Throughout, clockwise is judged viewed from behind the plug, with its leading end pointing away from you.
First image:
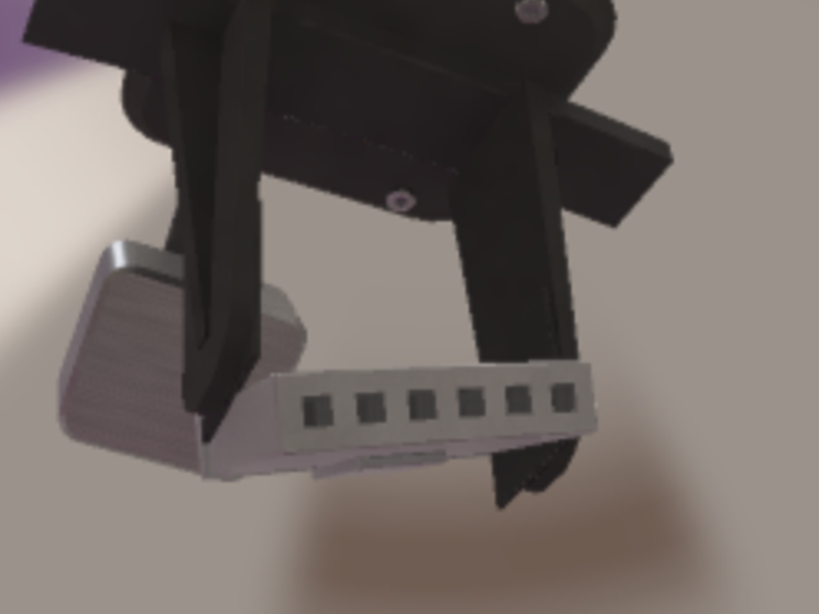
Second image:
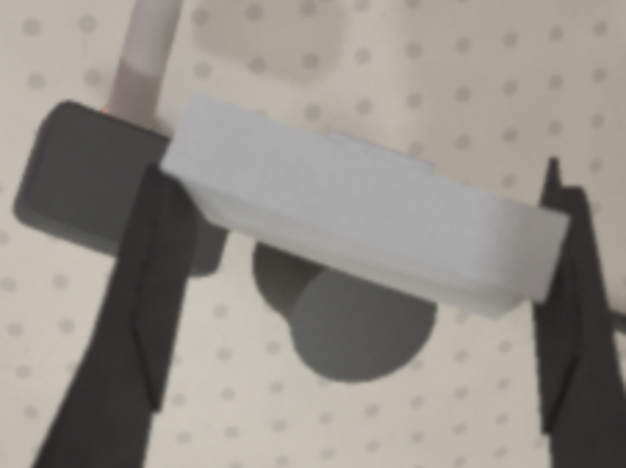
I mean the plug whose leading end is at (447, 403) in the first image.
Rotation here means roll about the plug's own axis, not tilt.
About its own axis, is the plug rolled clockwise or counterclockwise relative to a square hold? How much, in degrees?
16.5° clockwise

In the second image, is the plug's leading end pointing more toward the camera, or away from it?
Away

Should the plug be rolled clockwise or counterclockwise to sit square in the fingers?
Counterclockwise
